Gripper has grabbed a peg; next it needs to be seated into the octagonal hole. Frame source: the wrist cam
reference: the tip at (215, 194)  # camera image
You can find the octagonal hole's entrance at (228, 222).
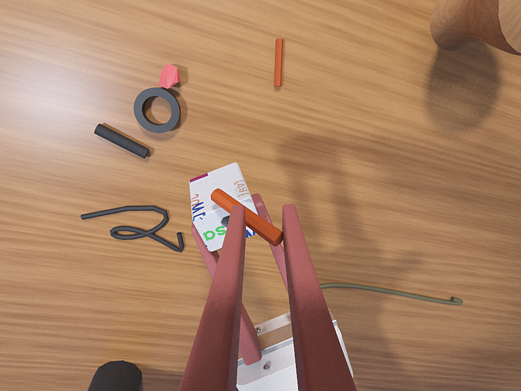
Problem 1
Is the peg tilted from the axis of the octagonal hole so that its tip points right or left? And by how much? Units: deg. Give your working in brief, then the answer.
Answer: Tip at (215, 194)
30 mm back along its center line: (257, 224)
If it were straight, that would be at (223, 229)
The difference has a component of 35.0 px right
At about 2.21 px/mm, that's 35.0 / 2.21 = 15.8 mm
Its tail end leans asin(15.8 / 30) = 32° that way, so its tip points left
Final answer: 32 deg left
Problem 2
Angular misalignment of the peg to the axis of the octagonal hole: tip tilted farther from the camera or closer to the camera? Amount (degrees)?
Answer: 13 deg closer
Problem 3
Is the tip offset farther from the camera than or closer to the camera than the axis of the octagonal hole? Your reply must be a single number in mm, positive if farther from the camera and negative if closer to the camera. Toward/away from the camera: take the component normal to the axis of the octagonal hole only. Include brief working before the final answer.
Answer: Tip at (215, 194), octagonal hole at (228, 222)
Gap along the axis ≈ 2.0 mm
Pushed straight in, it lands at (215, 192)
Its miss has a component of 32.3 px closer to the camera
Scale that way ≈ 1.51 px/mm
Offset = 32.3 / 1.51 = 21.4 mm
Final answer: -21.4
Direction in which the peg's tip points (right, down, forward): [-0.73, -0.47, 0.50]
